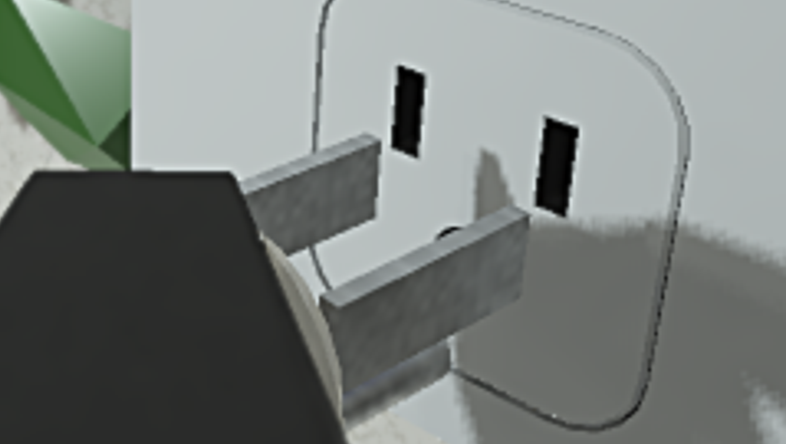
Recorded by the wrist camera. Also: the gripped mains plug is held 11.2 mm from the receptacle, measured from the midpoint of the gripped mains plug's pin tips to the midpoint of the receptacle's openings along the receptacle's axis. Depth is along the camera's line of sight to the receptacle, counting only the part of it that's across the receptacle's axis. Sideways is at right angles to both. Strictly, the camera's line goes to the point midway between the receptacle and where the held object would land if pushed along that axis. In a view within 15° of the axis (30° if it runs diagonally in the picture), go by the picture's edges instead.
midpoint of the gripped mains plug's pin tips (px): [436, 274]
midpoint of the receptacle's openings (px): [472, 197]
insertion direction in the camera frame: [0.70, -0.27, 0.66]
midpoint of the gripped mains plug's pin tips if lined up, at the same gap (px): [389, 254]
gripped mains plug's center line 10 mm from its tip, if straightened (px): [352, 337]
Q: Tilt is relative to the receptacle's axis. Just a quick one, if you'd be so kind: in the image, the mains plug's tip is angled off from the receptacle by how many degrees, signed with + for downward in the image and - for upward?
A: +7°
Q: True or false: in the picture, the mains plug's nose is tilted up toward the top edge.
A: False
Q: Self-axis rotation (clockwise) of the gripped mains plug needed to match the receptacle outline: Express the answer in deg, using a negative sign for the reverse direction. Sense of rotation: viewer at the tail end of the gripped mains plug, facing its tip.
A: 1
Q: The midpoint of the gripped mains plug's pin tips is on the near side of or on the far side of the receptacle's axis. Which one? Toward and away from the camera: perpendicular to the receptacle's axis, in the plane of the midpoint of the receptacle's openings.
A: near side
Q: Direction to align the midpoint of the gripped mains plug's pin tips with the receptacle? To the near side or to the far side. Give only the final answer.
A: far side
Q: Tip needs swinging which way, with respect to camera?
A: Away from the camera.
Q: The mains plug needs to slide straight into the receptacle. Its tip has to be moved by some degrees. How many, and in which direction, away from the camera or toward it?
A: 5 degrees, away from the camera.
